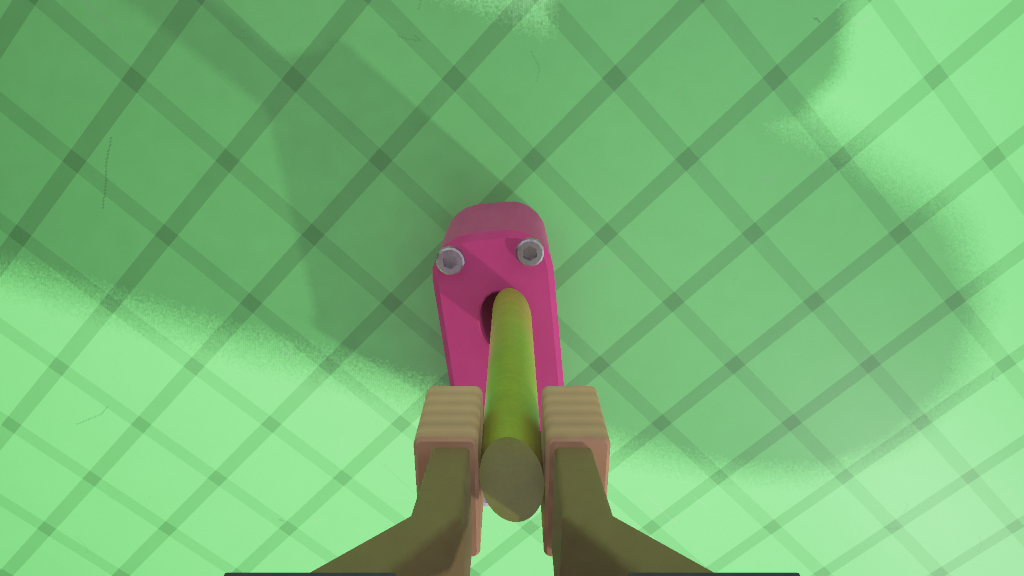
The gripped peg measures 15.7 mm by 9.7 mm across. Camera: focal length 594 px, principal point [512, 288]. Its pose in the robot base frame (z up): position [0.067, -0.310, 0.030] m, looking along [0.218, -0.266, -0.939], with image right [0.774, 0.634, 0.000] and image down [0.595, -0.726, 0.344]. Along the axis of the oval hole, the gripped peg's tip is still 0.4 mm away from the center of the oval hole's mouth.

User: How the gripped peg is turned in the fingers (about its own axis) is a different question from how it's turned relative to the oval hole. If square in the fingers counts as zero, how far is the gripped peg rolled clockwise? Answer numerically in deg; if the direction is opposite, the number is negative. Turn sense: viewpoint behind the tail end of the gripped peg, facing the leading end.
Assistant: -8

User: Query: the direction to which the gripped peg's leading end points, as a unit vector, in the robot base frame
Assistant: [0.00, 0.00, -1.00]

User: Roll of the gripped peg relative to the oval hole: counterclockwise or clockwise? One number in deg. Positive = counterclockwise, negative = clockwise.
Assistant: 2

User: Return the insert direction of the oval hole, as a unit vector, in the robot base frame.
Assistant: [0.00, 0.00, -1.00]

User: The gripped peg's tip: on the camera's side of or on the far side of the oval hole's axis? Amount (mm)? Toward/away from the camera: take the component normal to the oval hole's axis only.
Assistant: 2 mm to the camera's side

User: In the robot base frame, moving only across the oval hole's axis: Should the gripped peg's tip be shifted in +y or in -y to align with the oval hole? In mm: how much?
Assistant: 3 mm -y

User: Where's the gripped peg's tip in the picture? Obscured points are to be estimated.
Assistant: [512, 317]

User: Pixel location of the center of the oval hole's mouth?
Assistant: [500, 323]

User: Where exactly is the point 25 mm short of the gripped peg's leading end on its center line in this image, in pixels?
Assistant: [512, 362]

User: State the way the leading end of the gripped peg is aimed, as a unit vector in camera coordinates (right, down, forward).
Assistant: [0.00, -0.34, 0.94]

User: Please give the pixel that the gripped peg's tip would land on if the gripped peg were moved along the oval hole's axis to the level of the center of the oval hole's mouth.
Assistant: [512, 316]

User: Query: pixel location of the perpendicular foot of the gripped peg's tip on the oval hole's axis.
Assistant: [500, 323]

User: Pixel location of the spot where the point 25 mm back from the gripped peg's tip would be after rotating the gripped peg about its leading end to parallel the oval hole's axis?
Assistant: [512, 362]
